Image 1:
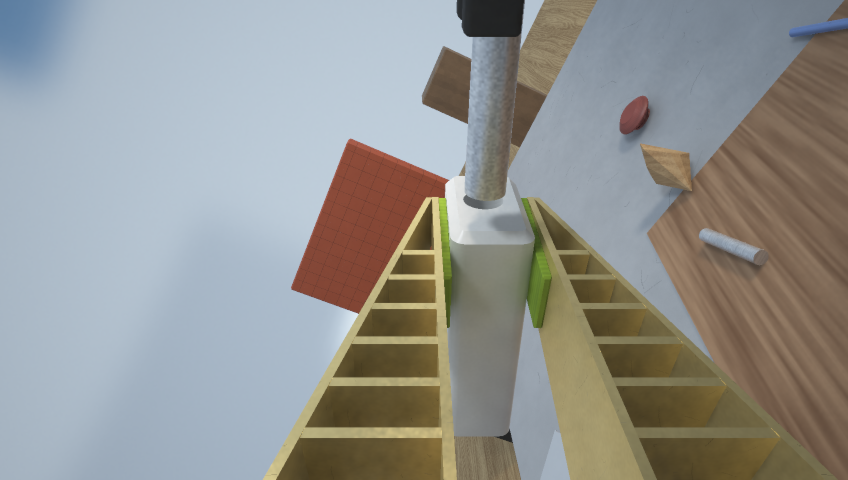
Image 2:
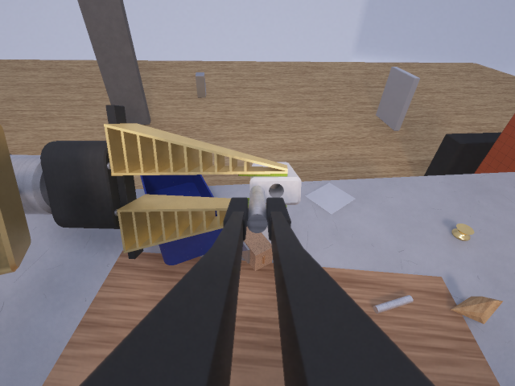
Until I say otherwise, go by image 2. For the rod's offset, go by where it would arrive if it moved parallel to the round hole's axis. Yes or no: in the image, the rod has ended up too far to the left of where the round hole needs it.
Yes

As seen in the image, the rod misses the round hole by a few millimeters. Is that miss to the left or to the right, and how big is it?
To the left, 12.8 mm

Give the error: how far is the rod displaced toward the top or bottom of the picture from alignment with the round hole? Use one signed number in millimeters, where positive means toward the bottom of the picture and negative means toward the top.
-1.4 mm

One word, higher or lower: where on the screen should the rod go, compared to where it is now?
lower
